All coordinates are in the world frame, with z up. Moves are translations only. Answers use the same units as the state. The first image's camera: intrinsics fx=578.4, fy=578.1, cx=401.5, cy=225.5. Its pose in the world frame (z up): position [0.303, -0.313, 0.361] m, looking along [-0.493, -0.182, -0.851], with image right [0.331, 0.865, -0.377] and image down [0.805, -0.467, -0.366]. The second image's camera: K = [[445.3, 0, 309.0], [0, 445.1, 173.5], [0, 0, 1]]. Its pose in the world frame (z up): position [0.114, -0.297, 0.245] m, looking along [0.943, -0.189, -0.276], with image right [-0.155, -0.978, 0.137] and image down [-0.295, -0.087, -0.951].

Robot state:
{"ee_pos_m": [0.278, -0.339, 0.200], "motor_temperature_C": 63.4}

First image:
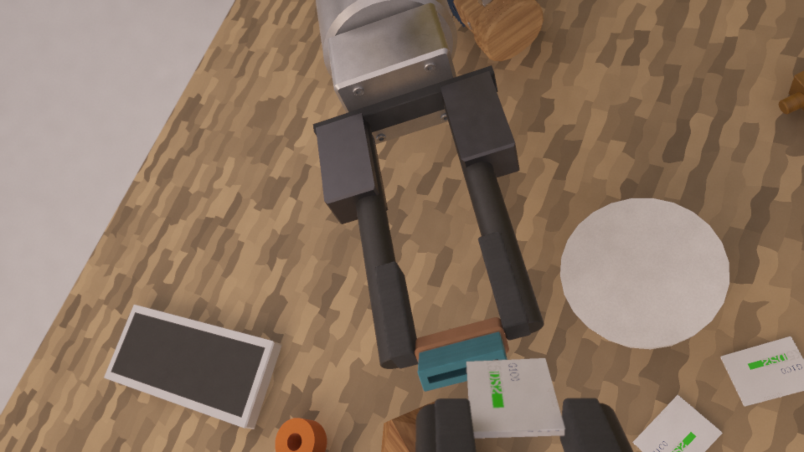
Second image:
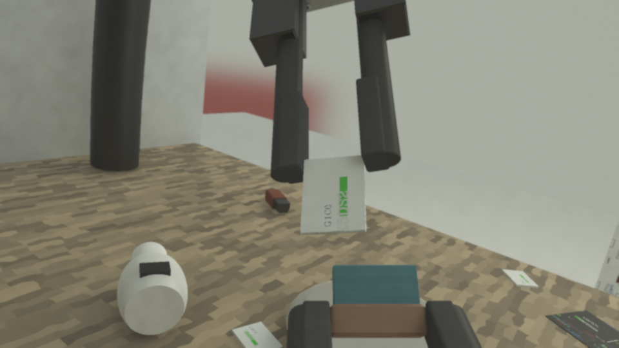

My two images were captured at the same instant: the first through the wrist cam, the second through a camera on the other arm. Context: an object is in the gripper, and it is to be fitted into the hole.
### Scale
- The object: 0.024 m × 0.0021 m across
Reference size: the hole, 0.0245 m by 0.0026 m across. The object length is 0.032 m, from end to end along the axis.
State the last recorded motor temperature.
63.4 C
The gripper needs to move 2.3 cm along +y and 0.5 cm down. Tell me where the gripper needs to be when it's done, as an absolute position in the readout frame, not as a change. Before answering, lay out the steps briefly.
Now at [0.278, -0.339, 0.200]
Move by [0.000, 0.023, -0.005]
x: 0.278 + 0.000 = 0.278
y: -0.339 + 0.023 = -0.316
z: 0.200 - 0.005 = 0.195
Answer: [0.278, -0.316, 0.195]
